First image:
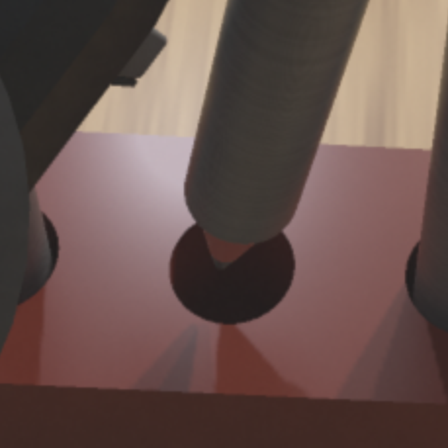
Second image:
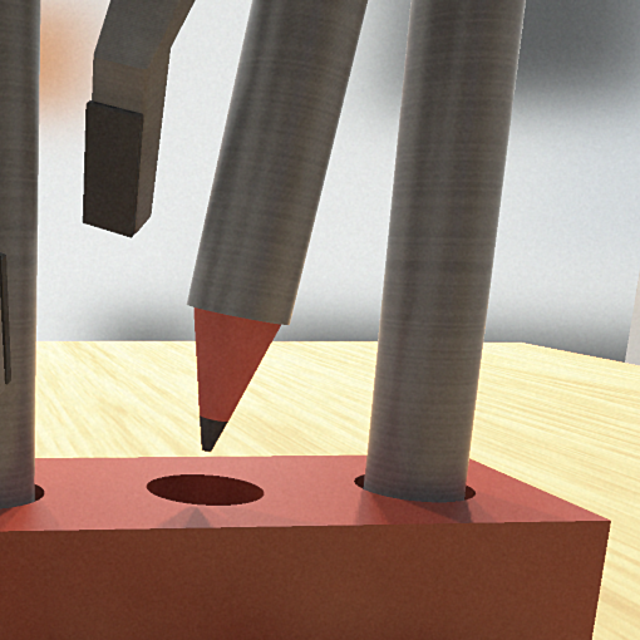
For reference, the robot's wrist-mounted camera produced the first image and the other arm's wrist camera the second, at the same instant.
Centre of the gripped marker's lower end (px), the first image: (220, 264)
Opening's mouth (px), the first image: (232, 265)
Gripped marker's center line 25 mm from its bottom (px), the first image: (242, 187)
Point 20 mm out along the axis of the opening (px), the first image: (229, 204)
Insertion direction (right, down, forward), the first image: [-0.06, 0.67, 0.74]
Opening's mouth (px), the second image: (204, 489)
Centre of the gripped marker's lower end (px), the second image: (206, 450)
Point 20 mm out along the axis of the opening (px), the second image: (210, 379)
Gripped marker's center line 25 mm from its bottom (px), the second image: (239, 308)
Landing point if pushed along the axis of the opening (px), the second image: (203, 495)
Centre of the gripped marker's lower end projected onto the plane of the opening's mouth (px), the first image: (222, 288)
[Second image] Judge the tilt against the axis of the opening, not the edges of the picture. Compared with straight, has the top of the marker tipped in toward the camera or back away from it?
It has tipped 2 degrees back away from the camera.
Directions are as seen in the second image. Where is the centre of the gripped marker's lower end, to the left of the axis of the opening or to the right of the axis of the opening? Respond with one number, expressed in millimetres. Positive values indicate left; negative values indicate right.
0
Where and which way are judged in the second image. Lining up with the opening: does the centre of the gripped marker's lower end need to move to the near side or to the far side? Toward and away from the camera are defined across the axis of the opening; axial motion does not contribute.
Far side
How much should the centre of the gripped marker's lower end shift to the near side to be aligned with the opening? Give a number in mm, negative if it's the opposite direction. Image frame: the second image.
-4
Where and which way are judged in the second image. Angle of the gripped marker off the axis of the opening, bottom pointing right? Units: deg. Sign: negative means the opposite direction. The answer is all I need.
-9
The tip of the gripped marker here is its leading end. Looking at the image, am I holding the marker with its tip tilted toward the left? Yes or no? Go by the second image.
Yes
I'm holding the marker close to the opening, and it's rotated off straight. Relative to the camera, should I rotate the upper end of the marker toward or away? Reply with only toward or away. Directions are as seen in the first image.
away
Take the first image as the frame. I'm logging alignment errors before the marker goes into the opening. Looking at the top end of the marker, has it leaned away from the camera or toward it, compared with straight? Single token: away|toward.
toward
